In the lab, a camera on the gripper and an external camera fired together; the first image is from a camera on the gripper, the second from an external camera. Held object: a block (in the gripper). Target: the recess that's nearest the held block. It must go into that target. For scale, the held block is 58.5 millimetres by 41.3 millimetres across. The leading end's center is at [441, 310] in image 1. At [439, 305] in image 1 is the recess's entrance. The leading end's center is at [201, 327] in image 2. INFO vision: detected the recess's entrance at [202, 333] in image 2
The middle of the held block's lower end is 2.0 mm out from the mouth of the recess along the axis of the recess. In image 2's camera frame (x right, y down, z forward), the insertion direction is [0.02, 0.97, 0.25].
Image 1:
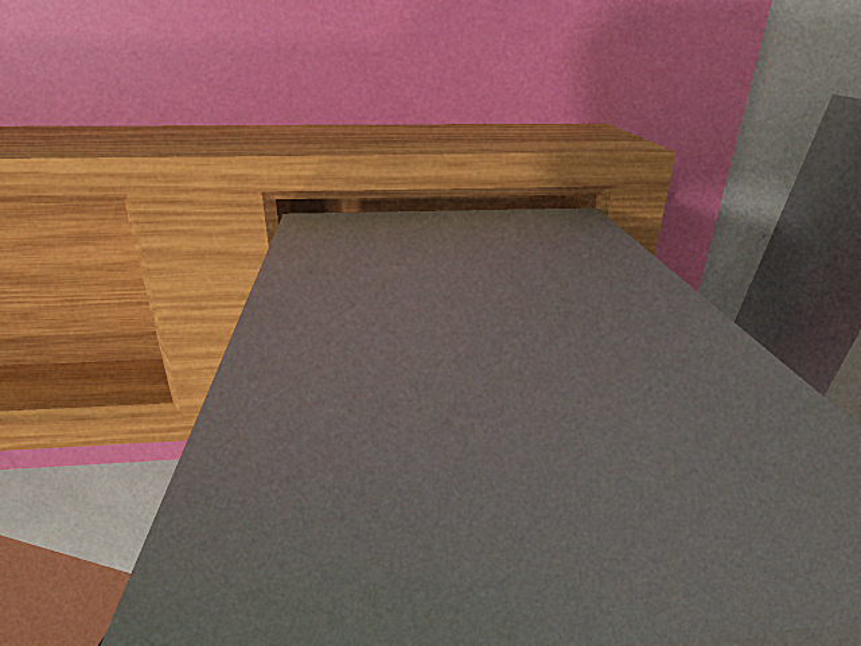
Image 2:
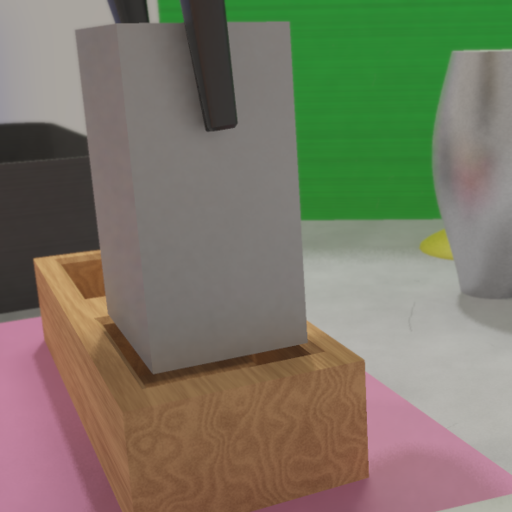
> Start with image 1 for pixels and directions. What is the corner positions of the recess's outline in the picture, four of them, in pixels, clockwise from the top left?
[274, 202], [600, 196], [571, 388], [297, 401]
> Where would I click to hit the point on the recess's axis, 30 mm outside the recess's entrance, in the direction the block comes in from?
[461, 388]
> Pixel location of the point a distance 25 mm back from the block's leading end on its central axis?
[459, 378]
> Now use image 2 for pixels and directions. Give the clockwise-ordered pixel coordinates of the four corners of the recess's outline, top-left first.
[101, 318], [241, 295], [315, 350], [148, 384]
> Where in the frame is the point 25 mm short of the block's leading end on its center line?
[194, 242]
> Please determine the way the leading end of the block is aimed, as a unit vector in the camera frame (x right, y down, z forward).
[0.02, 0.97, 0.25]
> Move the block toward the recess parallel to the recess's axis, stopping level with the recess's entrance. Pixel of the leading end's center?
[202, 333]
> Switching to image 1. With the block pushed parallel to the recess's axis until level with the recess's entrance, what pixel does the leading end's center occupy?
[440, 305]
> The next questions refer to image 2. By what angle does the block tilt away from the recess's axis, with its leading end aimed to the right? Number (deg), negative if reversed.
0
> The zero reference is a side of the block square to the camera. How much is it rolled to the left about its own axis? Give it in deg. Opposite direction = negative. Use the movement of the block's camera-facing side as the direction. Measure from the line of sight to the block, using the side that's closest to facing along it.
-15
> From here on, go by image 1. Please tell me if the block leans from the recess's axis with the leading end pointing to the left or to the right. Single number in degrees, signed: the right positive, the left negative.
0
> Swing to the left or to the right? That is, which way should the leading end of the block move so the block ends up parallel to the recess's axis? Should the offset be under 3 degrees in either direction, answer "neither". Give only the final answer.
neither
